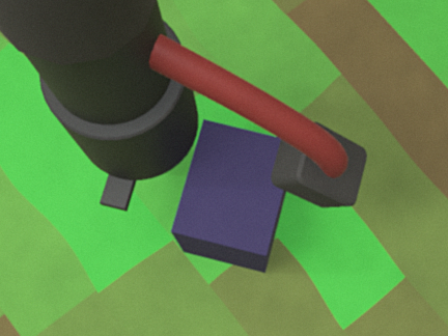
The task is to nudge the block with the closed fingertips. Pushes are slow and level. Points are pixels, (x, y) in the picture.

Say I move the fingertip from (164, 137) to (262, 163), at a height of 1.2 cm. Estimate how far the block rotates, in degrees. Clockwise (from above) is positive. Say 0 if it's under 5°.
37
